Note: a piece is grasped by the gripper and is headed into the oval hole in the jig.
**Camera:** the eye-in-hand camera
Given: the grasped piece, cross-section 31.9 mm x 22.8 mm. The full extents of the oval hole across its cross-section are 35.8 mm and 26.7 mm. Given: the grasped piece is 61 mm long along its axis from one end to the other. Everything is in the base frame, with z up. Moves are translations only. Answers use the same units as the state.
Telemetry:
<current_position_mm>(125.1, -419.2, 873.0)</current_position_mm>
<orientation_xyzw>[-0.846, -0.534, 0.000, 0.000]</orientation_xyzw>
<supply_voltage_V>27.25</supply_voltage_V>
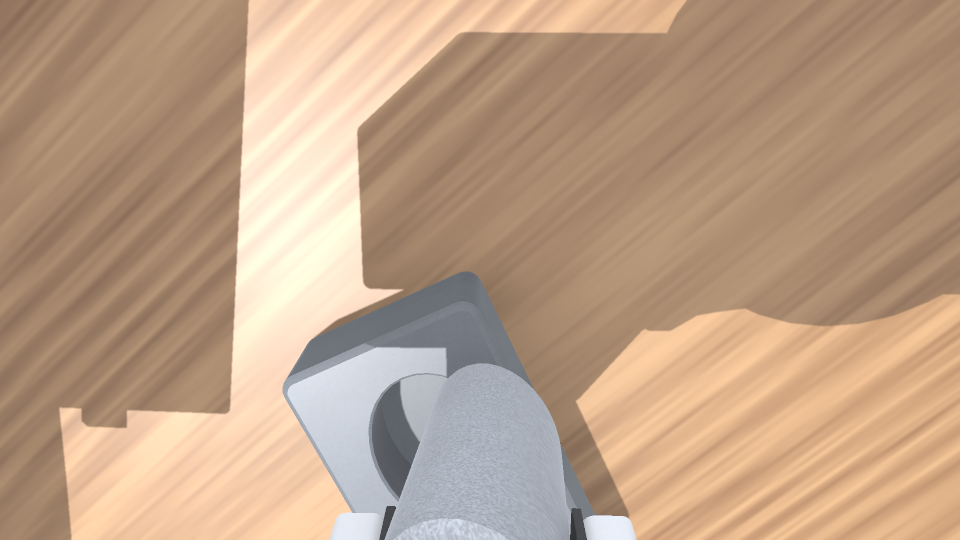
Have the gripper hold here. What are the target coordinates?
(125.1, -419.2, 873.0)
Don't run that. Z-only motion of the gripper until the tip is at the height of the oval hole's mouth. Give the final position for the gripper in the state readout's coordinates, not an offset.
(125.1, -419.2, 864.1)
